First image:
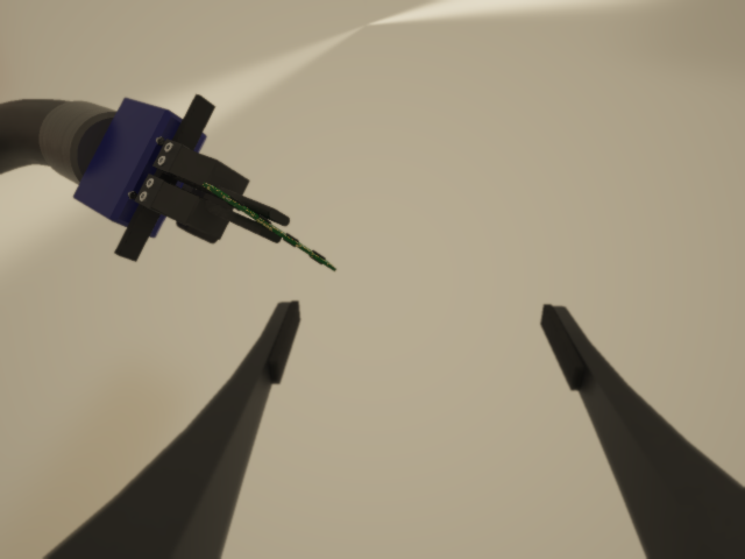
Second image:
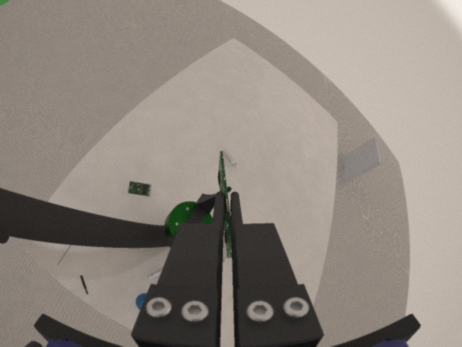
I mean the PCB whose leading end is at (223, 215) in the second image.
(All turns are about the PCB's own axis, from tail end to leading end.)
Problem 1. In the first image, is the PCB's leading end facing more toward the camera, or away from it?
toward
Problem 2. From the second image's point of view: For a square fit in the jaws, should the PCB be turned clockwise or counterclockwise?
clockwise
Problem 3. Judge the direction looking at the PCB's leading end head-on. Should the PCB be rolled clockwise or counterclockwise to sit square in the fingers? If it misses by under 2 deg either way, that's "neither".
counterclockwise
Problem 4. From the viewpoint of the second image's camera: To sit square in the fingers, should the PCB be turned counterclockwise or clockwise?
clockwise
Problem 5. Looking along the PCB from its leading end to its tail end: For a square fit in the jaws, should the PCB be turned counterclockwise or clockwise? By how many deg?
counterclockwise, 7 deg
